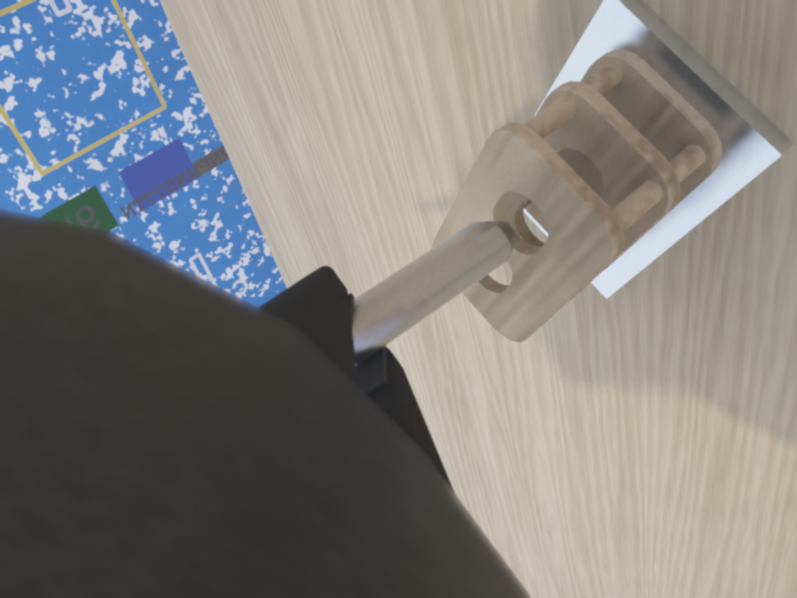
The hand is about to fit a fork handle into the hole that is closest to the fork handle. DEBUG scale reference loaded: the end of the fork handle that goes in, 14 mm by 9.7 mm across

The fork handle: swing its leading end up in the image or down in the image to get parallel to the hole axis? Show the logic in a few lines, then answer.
Leading end at (502, 232)
30 mm back along its center line: (396, 303)
If it were straight, that would be at (401, 311)
The difference has a component of 9.5 px up in the image
At about 4.96 px/mm, that's 9.5 / 4.96 = 1.9 mm
Its back end leans asin(1.9 / 30) = 4° that way, so its leading end points down in the image
Answer: up

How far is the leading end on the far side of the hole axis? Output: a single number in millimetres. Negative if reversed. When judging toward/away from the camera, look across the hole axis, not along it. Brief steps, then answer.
Leading end at (502, 232), hole at (519, 223)
Gap along the axis ≈ 7.3 mm
Pushed straight in, it lands at (524, 215)
Its miss has a component of 9.5 px closer to the camera
Scale that way ≈ 2.52 px/mm
Offset = 9.5 / 2.52 = 3.8 mm
Answer: -3.8

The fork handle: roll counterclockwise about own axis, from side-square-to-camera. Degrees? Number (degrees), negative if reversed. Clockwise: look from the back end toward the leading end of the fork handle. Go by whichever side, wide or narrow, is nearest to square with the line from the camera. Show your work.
Across its leading end, its midline runs from (497, 220) to (507, 244)
Square to the camera, that would run from (495, 221) to (510, 243)
So it's rolled about 19° clockwise
Answer: -19

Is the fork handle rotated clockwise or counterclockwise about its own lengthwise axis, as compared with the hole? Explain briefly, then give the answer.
Across its leading end, its midline runs from (497, 220) to (507, 244)
Matched to the hole, that would run from (494, 222) to (511, 242)
So it's rolled about 31° clockwise
Answer: clockwise

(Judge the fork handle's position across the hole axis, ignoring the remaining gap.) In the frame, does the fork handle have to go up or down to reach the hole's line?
It has to go down in the frame.

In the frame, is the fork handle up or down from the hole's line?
It's up from the line in the frame.

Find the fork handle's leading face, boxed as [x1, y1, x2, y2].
[489, 220, 516, 244]

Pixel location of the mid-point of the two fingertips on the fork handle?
(355, 324)

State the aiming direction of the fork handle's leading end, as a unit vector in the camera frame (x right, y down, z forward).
[0.77, -0.51, 0.39]

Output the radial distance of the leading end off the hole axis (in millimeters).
3.9
